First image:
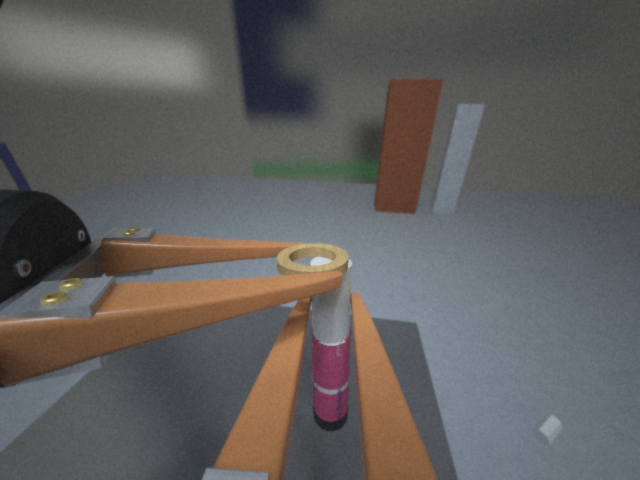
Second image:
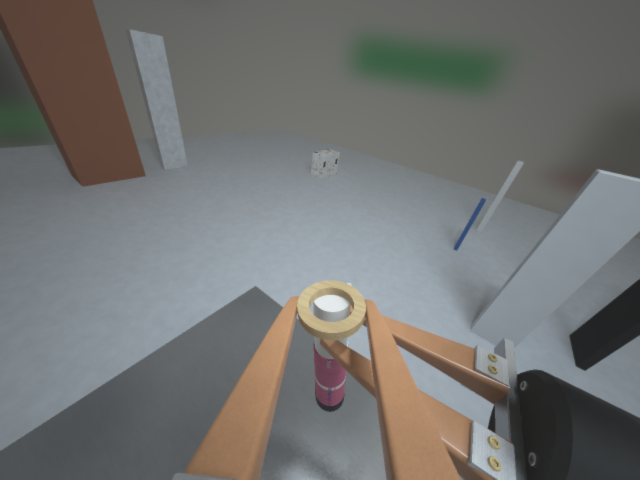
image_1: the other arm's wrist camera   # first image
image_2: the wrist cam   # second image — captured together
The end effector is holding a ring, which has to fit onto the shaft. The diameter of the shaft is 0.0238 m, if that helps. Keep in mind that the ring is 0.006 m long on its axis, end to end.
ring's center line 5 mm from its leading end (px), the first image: [312, 257]
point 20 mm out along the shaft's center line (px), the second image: [332, 272]
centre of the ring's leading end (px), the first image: [312, 265]
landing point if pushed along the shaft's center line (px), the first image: [312, 266]
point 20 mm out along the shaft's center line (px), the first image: [331, 229]
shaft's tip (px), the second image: [332, 296]
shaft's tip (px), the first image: [331, 262]

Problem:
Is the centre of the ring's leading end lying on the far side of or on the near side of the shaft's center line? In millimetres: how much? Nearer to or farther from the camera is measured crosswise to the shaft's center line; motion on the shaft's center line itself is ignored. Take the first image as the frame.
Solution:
4.5 mm to the near side

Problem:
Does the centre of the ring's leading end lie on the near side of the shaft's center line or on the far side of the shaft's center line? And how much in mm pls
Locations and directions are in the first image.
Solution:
4.5 mm to the near side
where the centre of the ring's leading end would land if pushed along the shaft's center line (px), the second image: [331, 311]

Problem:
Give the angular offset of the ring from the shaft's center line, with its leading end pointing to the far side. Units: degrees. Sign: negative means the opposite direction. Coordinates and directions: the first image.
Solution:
0
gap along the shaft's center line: 0.2 mm
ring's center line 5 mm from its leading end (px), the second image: [331, 304]
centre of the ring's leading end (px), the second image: [331, 310]
